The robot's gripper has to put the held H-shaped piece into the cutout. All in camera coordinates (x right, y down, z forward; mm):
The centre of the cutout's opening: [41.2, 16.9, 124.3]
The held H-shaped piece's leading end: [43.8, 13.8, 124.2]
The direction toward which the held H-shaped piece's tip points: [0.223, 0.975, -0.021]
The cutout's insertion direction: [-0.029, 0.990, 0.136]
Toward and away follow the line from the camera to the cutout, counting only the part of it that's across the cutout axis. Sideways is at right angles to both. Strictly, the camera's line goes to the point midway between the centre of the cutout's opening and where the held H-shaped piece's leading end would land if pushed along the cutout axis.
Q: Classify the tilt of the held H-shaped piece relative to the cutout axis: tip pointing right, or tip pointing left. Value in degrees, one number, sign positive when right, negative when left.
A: 17
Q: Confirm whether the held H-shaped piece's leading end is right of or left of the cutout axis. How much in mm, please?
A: 2.2 mm right
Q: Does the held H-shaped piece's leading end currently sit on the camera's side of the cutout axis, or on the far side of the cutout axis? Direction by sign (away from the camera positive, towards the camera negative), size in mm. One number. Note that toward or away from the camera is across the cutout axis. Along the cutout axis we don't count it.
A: 1.2
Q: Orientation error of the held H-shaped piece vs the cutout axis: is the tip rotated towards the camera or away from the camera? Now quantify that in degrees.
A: 4° towards
